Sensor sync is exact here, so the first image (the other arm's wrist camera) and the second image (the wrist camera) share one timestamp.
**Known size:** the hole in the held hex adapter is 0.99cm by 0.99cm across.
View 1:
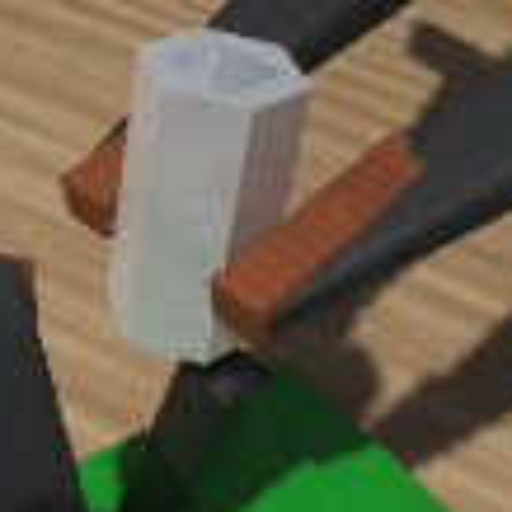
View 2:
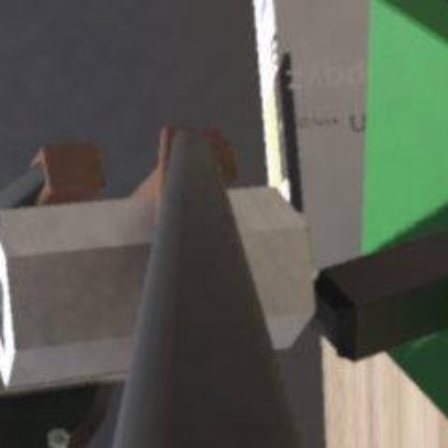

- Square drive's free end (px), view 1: (231, 359)
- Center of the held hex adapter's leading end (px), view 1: (182, 315)
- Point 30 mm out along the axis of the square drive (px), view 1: (315, 174)
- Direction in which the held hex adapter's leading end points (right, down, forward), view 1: [-0.09, 0.75, 0.65]
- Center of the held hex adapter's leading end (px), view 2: (285, 266)
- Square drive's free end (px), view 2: (324, 320)
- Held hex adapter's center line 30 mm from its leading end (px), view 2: (48, 293)
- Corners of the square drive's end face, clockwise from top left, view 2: (310, 279), (340, 312), (339, 360), (309, 327)
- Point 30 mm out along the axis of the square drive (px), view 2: (104, 394)
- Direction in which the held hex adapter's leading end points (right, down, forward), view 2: [0.93, -0.10, 0.35]
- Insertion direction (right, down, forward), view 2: [0.89, -0.28, 0.36]
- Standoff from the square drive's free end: 3 mm
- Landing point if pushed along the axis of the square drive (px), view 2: (309, 259)
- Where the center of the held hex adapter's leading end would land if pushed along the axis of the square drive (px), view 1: (174, 334)
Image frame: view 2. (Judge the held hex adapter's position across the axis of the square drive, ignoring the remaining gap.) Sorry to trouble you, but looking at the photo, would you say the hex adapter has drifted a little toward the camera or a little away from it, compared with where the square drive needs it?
toward
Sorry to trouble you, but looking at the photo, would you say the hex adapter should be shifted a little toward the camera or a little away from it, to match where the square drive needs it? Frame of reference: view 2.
away
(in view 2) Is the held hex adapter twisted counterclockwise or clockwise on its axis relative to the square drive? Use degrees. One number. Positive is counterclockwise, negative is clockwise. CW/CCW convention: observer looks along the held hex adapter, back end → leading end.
+0.6
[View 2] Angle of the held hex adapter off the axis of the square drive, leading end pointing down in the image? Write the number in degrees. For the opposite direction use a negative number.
+10.2
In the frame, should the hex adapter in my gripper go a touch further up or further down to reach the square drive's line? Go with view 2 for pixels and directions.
down
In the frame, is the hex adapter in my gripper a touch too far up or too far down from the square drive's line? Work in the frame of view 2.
up
